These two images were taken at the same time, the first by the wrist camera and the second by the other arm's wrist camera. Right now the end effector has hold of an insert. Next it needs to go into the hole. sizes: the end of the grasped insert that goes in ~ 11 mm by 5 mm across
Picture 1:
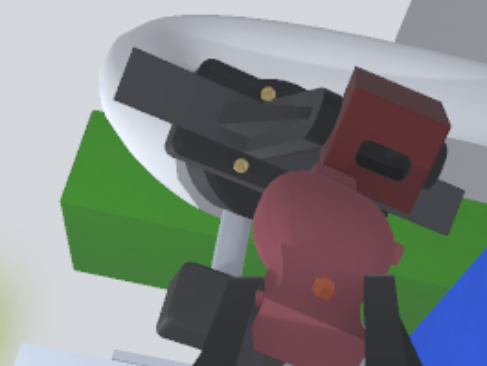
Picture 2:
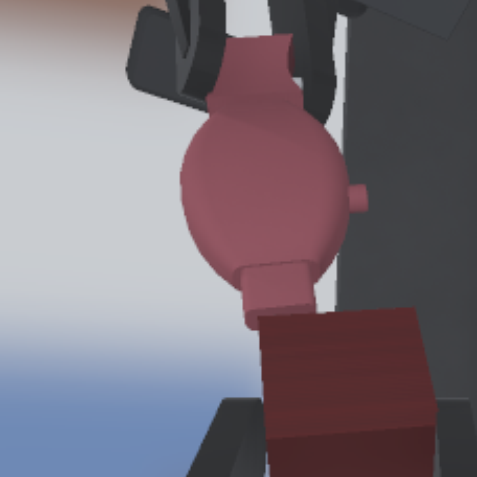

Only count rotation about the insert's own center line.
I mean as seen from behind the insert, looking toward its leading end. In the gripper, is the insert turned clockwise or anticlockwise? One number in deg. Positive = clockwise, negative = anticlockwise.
26.5
